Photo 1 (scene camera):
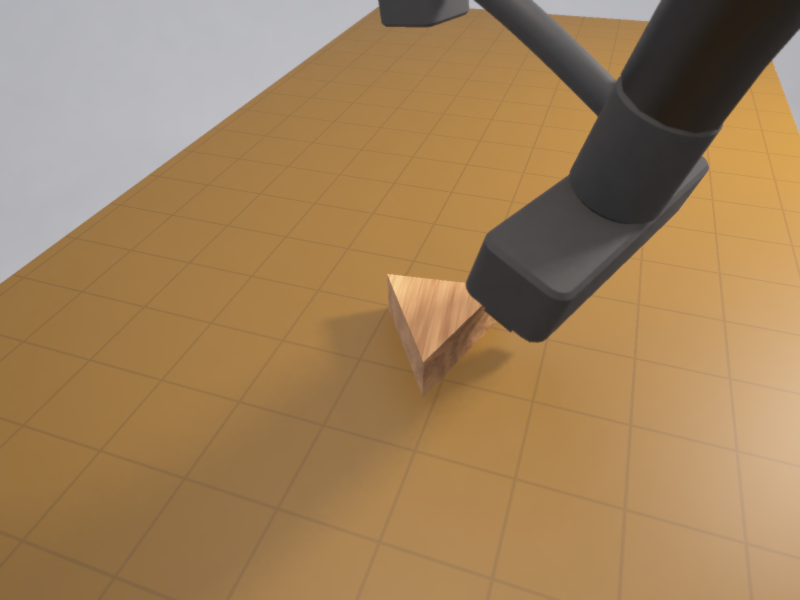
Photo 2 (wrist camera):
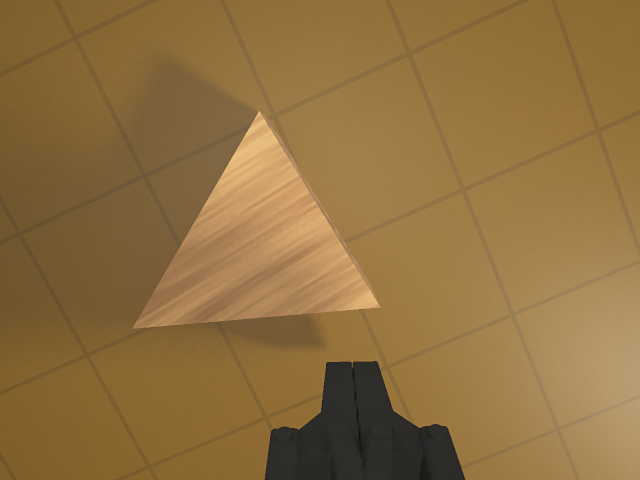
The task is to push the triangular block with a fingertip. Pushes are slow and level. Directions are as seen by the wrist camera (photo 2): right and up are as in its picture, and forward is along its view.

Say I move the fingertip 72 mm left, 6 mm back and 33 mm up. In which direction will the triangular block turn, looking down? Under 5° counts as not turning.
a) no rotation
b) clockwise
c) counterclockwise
b
